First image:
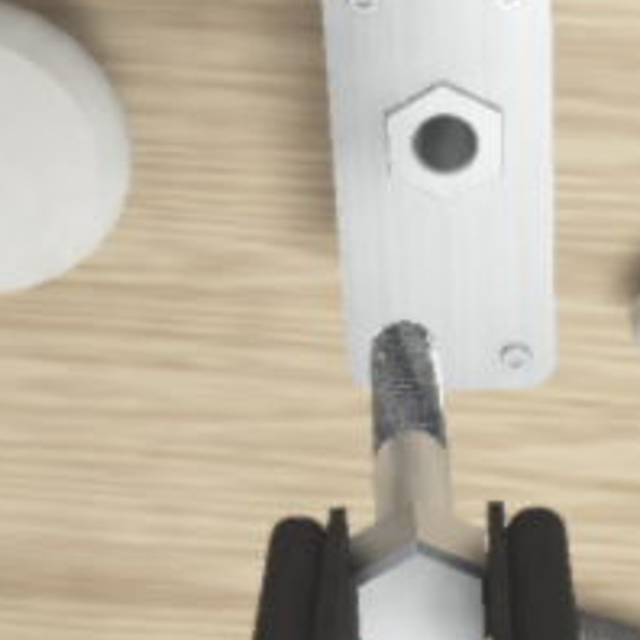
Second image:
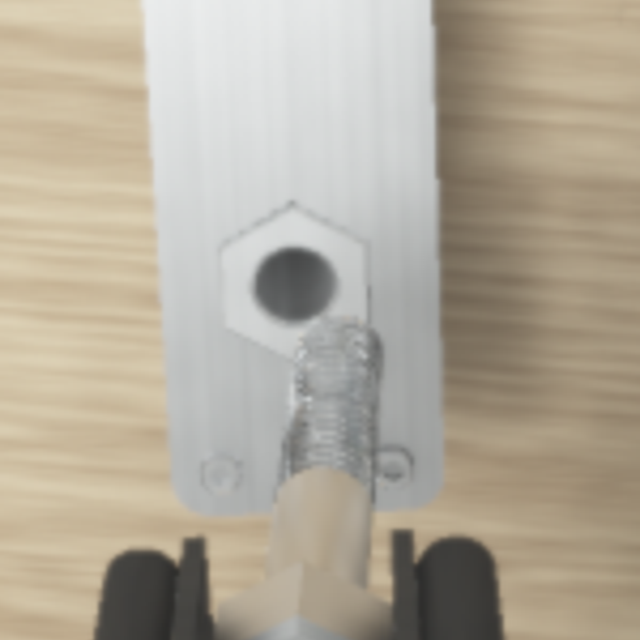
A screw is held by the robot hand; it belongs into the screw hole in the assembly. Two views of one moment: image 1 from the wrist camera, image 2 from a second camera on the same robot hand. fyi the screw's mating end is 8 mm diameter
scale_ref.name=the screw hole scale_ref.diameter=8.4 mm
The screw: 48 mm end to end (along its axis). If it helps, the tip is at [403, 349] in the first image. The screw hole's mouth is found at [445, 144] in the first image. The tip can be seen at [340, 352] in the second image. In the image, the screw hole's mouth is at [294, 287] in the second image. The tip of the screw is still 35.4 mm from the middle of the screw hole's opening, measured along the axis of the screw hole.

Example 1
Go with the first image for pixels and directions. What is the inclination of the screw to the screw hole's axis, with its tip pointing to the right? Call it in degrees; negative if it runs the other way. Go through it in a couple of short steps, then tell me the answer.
Tip at [403, 349]
30 mm back along its center line: [413, 497]
If it were straight, that would be at [397, 521]
The difference has a component of 15.5 px to the right
At about 10.08 px/mm, that's 15.5 / 10.08 = 1.5 mm
Its rear end leans asin(1.5 / 30) = 3° that way, so its tip points to the left
=> -3

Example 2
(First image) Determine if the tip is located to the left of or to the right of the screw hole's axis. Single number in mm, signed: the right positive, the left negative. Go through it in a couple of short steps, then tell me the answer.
Tip at [403, 349], screw hole at [445, 144]
Gap along the axis ≈ 35.4 mm
Pushed straight in, it lands at [408, 201]
Its miss has a component of 35.5 px to the left
Scale that way ≈ 7.39 px/mm
Offset = 35.5 / 7.39 = 4.8 mm
=> -4.8

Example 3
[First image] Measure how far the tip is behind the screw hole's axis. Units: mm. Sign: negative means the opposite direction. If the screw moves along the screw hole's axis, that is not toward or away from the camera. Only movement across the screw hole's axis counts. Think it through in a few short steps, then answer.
The first image: tip at [403, 349], screw hole at [445, 144]
The second image: tip at [340, 352], screw hole at [294, 287]
Let g be the gap along the axis, d the offset away from the first image's camera, and s the offset to the right in the first image
s ≈ -4.8 mm
In the first image it looks 23.7 mm out along the axis: 0.45 g + 0.89 d + 0.02 s = 23.7
In the second image it looks 5.5 mm out along the axis: 0.39 g - 0.92 d + 0.04 s = 5.5
Solving: g = 35.4 mm, d = 8.8 mm
=> +8.8

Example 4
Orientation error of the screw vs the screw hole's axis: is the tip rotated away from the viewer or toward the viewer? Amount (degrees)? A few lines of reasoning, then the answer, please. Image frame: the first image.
Tip at [403, 349]
30 mm back along its center line: [413, 497]
If it were straight, that would be at [397, 521]
The difference has a component of 23.0 px toward the viewer
At about 8.1 px/mm, that's 23.0 / 8.1 = 2.8 mm
Its rear end leans asin(2.8 / 30) = 5° that way, so its tip points away from the viewer
=> Away, 5 deg
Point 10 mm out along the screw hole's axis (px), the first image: [445, 180]
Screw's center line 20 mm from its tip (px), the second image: [326, 479]
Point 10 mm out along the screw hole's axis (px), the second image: [292, 325]
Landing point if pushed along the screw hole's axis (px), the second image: [341, 210]

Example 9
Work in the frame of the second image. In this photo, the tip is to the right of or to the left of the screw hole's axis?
Right

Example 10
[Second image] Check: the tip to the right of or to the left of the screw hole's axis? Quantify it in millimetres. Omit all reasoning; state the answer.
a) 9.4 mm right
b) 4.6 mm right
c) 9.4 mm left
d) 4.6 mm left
b
